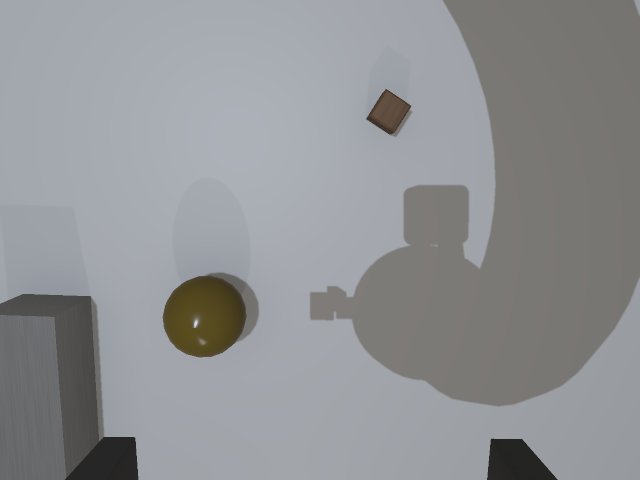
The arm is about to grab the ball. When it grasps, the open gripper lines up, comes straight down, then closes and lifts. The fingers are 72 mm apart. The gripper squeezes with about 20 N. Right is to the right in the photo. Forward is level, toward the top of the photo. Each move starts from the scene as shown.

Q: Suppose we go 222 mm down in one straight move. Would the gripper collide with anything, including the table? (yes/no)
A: no

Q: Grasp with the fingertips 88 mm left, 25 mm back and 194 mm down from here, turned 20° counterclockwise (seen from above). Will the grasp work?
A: No

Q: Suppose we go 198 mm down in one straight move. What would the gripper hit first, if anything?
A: Nothing
